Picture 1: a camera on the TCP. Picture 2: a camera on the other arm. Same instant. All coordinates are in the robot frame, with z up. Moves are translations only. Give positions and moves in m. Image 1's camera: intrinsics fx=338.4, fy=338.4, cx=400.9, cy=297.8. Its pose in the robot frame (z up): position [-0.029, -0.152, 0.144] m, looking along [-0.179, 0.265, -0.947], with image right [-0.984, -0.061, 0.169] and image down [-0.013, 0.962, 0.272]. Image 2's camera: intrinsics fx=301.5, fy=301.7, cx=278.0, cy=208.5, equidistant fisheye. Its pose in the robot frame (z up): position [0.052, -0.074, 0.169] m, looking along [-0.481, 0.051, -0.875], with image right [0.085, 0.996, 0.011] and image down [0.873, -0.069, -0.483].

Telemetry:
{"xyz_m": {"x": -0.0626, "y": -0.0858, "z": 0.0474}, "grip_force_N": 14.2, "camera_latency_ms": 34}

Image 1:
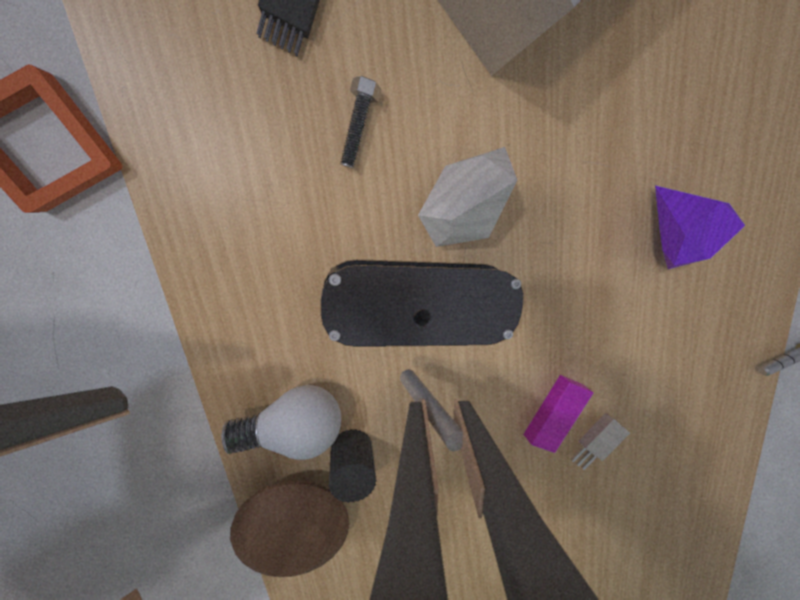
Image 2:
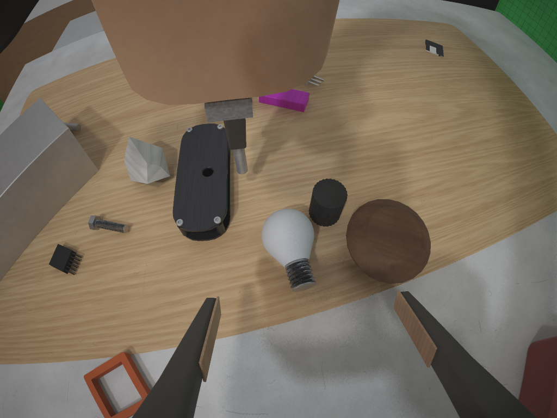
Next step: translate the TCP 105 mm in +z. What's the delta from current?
{"x": 0.0000, "y": 0.0000, "z": 0.1050}
